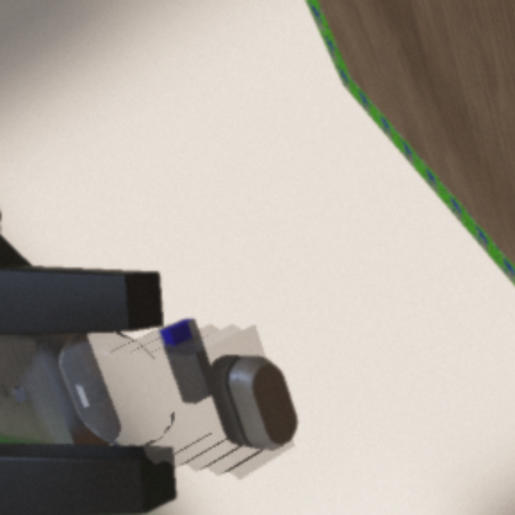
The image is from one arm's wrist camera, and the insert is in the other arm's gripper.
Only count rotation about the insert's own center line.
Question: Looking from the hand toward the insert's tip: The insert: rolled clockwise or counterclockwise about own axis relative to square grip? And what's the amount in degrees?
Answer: clockwise, 16.8 degrees
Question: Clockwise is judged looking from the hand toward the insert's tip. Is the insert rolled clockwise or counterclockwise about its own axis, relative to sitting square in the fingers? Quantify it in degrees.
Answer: clockwise, 16.8 degrees
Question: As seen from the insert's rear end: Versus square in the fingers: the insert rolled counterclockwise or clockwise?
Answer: clockwise
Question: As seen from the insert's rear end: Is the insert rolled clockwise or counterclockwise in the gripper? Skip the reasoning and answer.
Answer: clockwise
